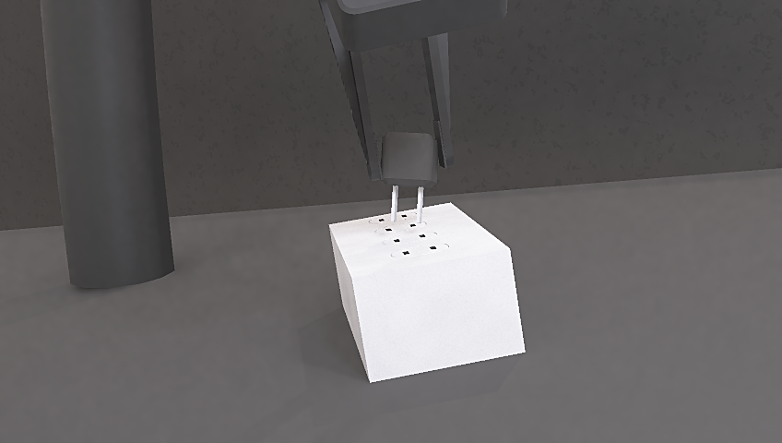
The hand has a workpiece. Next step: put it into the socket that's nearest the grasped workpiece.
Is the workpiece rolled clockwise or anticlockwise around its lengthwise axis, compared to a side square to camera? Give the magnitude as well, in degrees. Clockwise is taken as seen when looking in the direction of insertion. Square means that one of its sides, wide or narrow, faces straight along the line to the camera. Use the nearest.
Clockwise, 10.2°
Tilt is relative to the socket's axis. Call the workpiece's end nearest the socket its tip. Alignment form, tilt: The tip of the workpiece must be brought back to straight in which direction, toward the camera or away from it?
The tip must be brought back 10.4° away from the camera.
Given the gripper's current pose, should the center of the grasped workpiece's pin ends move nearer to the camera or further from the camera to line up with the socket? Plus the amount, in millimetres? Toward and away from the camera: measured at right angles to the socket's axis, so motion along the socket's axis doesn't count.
Unclear from this view: somewhere between 9.0 mm nearer and 2.0 mm further. I'd look again from closer, or from another side.
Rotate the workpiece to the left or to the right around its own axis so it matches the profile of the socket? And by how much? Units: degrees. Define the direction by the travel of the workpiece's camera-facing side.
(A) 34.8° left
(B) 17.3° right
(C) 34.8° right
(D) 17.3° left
B
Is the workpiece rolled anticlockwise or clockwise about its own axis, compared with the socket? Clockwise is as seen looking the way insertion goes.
Clockwise
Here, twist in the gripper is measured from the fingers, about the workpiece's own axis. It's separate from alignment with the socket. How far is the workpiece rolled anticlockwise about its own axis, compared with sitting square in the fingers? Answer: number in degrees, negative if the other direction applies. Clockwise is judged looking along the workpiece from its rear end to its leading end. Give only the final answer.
-19.2
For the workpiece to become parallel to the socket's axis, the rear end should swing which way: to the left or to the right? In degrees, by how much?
Left, 12.6°
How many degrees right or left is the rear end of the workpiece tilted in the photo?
12.6° right.
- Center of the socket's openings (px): (409, 238)
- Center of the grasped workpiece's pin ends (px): (406, 222)
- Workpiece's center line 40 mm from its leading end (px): (410, 141)
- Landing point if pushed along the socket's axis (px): (408, 236)
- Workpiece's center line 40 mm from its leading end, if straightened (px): (393, 142)
